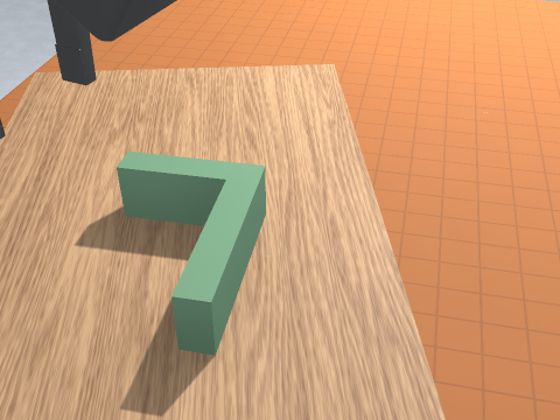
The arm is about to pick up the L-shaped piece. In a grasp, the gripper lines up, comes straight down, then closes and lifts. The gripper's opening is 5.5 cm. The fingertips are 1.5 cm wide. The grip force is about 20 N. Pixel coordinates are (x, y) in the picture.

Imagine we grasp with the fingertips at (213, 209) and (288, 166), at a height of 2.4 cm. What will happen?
A finger hits the L-shaped piece on the way in.
